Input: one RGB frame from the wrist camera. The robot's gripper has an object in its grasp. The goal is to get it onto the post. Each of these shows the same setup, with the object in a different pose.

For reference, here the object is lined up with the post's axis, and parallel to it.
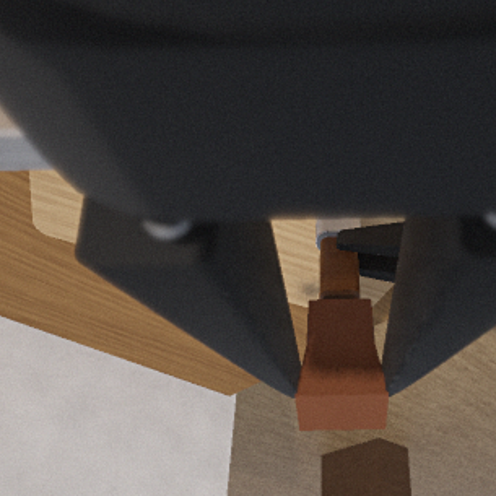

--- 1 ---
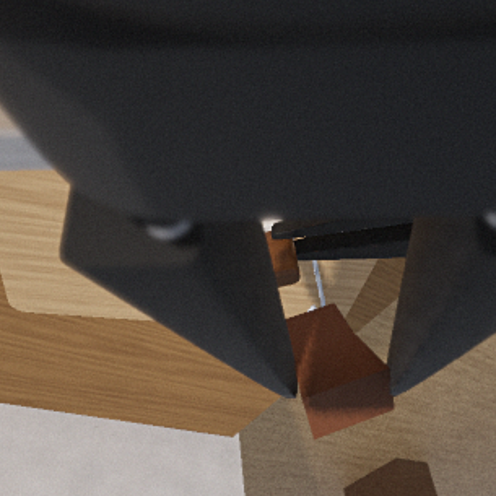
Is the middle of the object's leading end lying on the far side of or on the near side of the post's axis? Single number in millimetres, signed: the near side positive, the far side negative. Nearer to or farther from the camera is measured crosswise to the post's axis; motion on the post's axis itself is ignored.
-3.8

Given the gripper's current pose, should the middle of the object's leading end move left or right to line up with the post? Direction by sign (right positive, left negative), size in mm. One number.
-7.9

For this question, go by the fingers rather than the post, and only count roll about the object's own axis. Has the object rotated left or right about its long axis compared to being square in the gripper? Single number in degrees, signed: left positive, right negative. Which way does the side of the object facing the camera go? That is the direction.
8

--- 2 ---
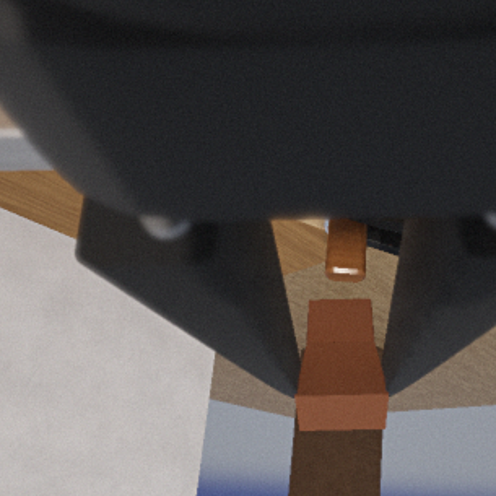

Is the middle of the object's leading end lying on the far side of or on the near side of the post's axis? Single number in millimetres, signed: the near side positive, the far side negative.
-1.2

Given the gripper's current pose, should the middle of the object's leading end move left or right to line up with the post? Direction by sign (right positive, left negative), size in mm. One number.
1.2

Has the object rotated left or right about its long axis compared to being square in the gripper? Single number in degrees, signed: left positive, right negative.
0

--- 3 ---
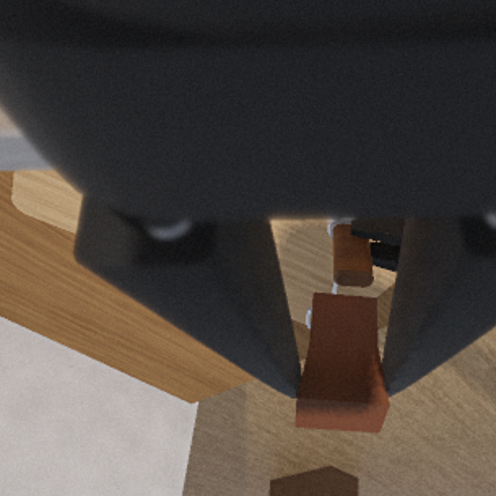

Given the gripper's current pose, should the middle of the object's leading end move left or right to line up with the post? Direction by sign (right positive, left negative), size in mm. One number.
4.6

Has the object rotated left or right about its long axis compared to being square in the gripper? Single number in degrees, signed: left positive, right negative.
-7

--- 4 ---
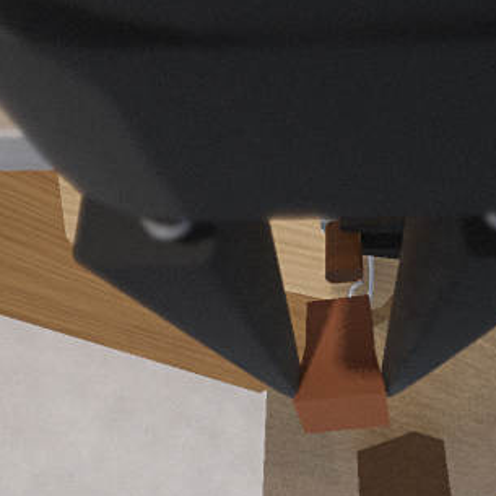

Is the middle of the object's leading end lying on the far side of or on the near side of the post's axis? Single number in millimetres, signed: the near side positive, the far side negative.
2.5

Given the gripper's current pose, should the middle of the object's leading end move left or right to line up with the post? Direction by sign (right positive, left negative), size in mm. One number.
1.9

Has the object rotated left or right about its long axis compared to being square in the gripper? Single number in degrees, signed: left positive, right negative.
8

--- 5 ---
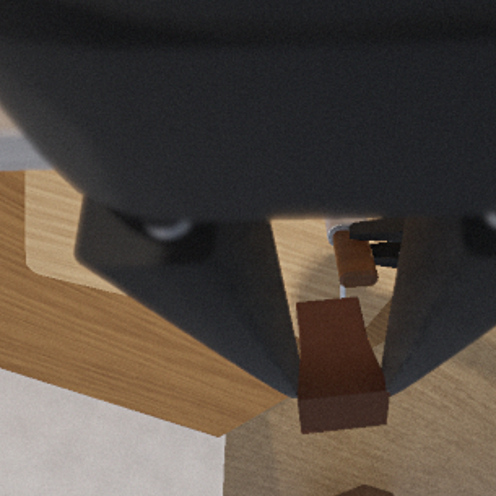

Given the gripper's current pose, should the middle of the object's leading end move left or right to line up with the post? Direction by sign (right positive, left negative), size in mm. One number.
14.5

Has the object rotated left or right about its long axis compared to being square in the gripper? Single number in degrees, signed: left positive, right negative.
0
